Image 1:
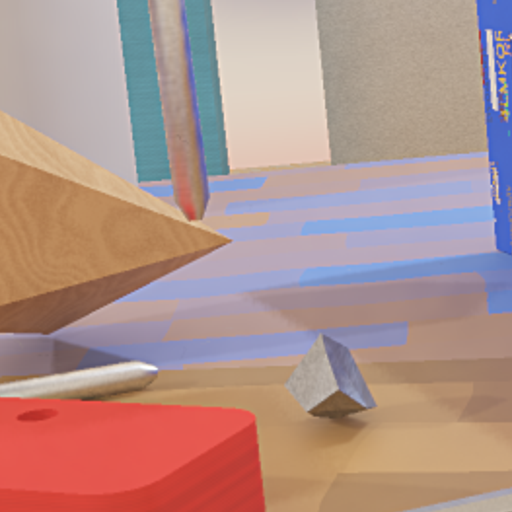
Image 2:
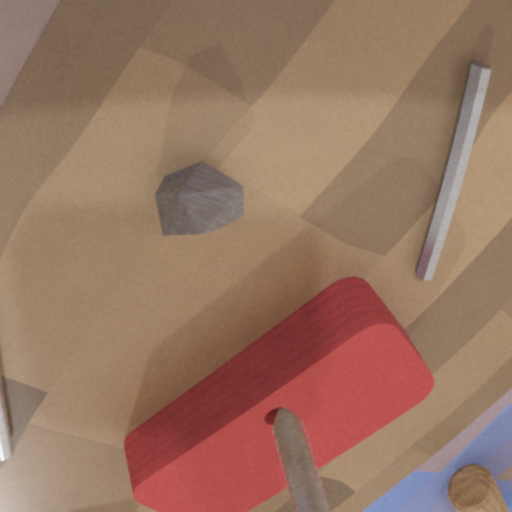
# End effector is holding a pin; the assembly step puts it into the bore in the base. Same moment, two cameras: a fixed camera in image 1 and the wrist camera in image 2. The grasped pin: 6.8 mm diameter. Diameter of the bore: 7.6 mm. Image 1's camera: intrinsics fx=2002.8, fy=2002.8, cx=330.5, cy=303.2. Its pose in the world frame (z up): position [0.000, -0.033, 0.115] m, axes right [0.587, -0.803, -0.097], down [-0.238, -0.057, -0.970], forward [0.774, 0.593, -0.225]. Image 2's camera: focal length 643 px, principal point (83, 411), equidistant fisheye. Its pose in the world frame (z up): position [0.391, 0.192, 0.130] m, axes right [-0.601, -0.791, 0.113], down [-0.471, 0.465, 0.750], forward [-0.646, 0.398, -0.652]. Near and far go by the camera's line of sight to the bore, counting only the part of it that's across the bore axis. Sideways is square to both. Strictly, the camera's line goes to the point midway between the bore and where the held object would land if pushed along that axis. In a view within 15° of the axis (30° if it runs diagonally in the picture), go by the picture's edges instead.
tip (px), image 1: (195, 220)
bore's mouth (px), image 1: (37, 415)
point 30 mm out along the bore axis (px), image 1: (15, 251)
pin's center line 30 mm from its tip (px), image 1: (174, 60)
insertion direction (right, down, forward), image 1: [0.10, 0.97, 0.22]
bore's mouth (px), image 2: (276, 416)
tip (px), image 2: (283, 411)
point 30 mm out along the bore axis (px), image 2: (309, 502)
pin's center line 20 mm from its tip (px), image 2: (305, 489)
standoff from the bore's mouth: 28 mm
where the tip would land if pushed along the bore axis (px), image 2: (247, 325)
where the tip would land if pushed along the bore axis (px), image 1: (211, 363)
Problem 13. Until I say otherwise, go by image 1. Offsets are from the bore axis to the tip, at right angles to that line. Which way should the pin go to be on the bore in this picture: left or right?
left
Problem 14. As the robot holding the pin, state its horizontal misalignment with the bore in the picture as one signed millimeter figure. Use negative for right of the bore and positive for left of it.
-33 mm
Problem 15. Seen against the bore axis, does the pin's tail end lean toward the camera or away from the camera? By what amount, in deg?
away, 5°
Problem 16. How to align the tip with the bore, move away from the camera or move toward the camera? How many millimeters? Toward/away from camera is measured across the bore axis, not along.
toward, 22 mm
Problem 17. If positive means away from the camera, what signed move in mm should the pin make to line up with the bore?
-22 mm
